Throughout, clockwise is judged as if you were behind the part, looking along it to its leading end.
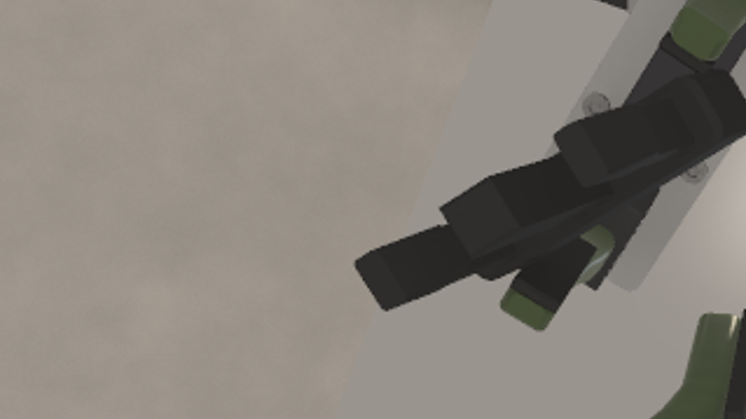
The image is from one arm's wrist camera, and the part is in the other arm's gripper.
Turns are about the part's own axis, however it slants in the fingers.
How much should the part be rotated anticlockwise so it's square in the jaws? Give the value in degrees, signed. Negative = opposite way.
-24
